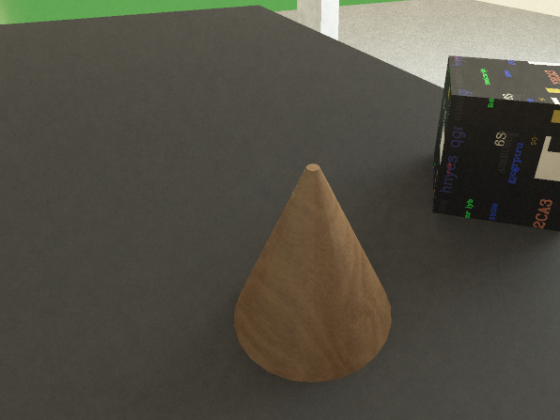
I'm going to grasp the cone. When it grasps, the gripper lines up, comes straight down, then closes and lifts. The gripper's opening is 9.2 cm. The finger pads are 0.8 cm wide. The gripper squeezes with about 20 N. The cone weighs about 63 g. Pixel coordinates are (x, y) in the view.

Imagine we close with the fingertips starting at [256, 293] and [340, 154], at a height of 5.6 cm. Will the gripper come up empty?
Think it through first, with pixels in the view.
Way in: clear.
The fingers overlap it by 1.9 cm from their tips.
Width at the pads: 2.0 cm
Once gripped, the pads press on it about 25° from head-on.
Weight: about 63 g
Center of mass: [313, 274], 0.2 cm horizontally from the middle of where it's gripped
The pads can hold that.
Answer: No.
